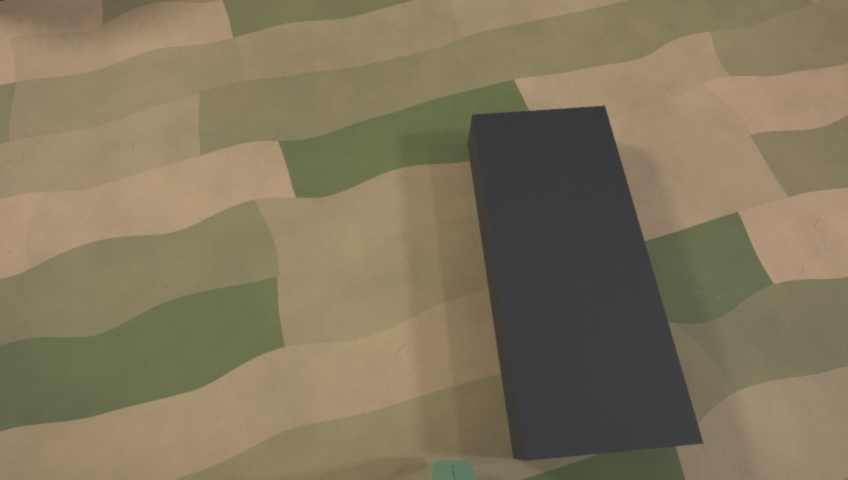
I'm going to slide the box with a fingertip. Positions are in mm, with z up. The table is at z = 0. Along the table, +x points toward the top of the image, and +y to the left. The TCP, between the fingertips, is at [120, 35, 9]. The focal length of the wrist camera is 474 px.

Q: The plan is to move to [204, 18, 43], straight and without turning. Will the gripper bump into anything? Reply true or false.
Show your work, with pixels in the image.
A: Path of the gripper's tip: [451, 465] to [503, 190]
Height above the table: 9 mm to 43 mm
Nothing is in the way.
Answer: false

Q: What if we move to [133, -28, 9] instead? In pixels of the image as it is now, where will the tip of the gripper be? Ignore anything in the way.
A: [635, 422]

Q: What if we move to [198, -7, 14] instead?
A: [557, 240]
